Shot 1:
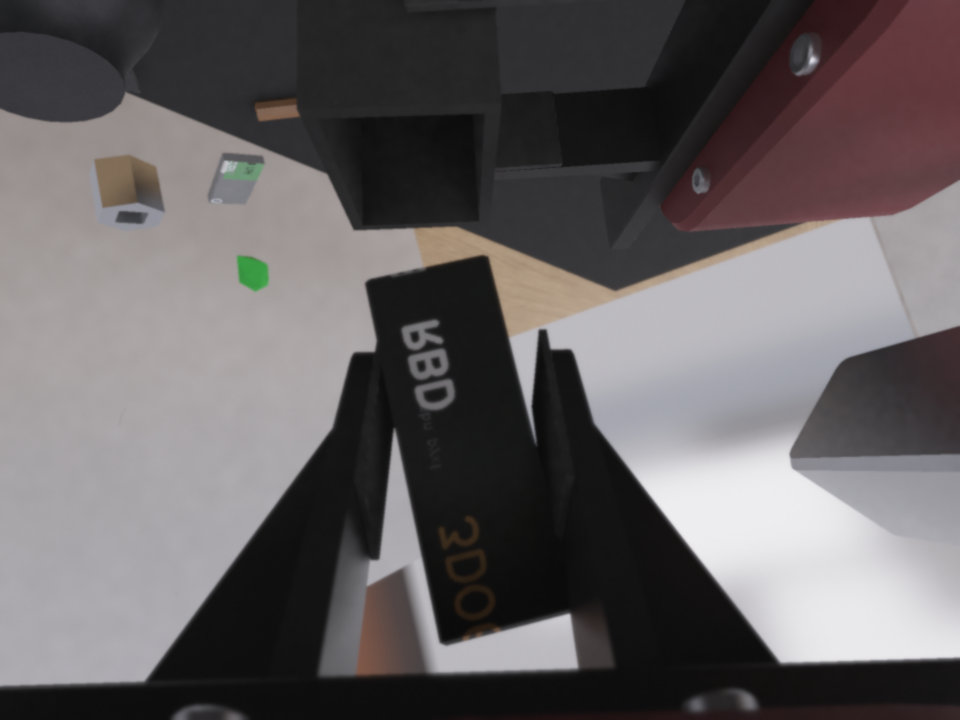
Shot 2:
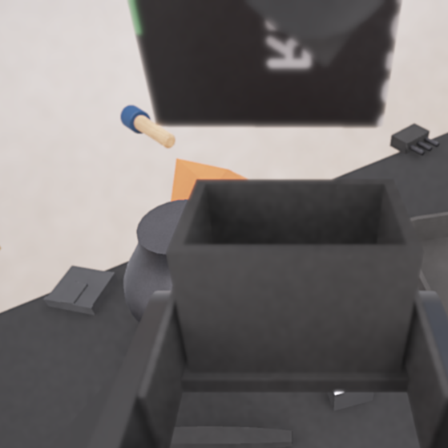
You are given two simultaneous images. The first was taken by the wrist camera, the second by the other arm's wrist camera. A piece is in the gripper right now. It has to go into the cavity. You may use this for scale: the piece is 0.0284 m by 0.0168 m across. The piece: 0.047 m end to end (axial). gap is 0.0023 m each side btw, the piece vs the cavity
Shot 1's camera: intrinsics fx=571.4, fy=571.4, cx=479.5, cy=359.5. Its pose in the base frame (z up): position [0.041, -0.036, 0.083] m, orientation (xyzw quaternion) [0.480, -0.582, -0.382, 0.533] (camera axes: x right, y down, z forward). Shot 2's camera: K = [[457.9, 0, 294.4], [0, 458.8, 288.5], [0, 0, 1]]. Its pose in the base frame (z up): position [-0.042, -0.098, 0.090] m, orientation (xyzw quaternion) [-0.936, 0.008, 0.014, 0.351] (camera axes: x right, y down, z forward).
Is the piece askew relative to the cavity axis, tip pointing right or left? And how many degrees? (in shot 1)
left, 10.2 degrees

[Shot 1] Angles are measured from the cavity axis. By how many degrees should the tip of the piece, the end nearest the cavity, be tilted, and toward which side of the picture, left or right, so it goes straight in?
10.2° to the right

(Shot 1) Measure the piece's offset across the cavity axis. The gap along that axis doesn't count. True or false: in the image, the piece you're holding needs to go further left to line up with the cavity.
True

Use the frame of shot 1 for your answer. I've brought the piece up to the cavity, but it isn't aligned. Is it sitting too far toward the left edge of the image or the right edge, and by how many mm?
The right edge, 2.3 mm

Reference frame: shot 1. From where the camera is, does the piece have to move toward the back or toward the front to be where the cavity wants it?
front

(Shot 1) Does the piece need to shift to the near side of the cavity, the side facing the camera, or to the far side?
near

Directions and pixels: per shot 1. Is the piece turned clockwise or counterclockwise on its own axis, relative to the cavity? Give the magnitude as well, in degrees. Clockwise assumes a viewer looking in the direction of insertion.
0.0 degrees

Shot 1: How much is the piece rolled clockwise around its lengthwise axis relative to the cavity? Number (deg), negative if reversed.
0.0

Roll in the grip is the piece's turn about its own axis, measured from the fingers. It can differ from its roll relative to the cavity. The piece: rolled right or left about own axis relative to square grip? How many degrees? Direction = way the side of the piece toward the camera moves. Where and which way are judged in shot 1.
0.0 degrees
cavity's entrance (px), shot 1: [413, 179]
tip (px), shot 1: [432, 296]
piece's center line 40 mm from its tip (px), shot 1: [491, 556]
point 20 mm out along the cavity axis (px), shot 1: [417, 302]
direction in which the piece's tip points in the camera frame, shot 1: [-0.23, -0.96, 0.18]
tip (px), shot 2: [271, 99]
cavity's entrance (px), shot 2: [294, 210]
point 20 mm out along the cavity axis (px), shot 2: [294, 82]
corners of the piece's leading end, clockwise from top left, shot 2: [183, 75], [363, 76], [376, 127], [163, 126]
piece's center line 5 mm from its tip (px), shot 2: [270, 61]
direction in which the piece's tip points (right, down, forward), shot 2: [0.00, 0.68, 0.74]
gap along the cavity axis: 18.3 mm
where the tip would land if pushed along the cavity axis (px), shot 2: [275, 216]
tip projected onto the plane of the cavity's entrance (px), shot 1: [427, 188]

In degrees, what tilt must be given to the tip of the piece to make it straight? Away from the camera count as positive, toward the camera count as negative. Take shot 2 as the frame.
-10.3°
